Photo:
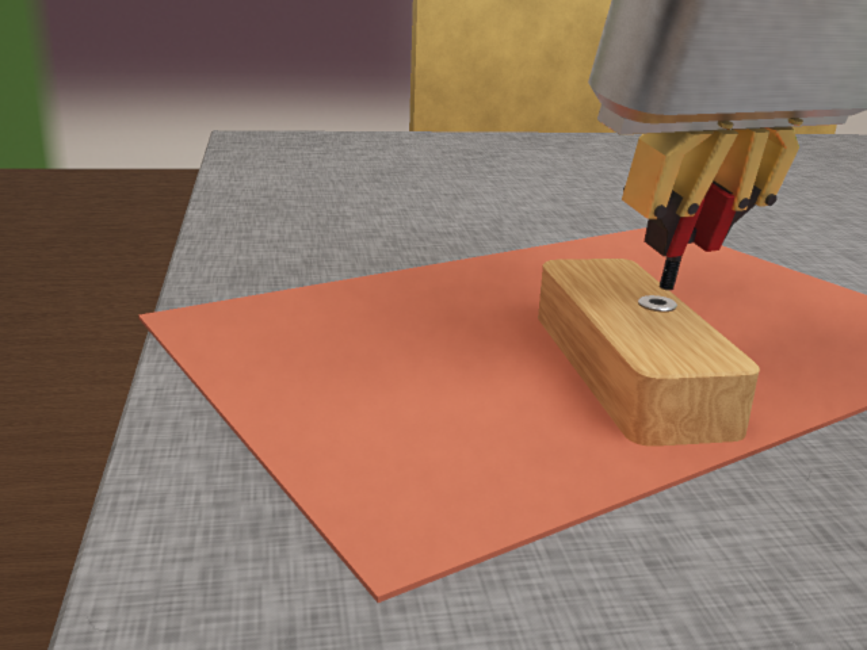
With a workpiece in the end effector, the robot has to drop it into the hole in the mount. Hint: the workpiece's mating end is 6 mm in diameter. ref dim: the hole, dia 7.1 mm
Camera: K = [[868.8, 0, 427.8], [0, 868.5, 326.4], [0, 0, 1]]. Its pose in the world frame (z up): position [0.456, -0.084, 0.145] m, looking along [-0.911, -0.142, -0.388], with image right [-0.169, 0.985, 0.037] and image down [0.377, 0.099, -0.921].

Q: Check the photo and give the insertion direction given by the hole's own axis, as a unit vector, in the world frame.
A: [0.00, 0.00, -1.00]
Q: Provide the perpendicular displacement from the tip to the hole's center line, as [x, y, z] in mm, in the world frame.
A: [2.4, -2.7, 0.0]
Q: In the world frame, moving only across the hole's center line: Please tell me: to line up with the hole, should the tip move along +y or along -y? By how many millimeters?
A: -y, 3 mm
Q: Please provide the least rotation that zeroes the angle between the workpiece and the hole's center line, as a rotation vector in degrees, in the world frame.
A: [5, -3, 0]
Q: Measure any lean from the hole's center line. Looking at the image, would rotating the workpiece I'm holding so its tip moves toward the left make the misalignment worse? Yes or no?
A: Yes
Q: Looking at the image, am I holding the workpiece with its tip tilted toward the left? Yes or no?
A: Yes
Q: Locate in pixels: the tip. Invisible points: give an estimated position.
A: (666,287)
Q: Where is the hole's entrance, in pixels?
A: (657,301)
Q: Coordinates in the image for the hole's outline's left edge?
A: (648,300)
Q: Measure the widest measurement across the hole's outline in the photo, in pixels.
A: 19 px
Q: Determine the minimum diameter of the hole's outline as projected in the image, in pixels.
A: 6 px
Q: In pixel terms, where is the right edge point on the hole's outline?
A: (667,303)
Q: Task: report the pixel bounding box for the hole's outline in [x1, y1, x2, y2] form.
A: [648, 298, 667, 305]
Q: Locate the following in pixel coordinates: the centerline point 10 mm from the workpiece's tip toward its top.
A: (672,264)
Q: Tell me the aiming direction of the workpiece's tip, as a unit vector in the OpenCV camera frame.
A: [-0.10, 0.89, 0.45]
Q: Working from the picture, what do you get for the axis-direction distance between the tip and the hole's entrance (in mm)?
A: 5 mm
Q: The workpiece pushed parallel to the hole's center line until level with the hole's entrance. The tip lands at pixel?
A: (664,300)
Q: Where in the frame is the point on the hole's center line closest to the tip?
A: (659,289)
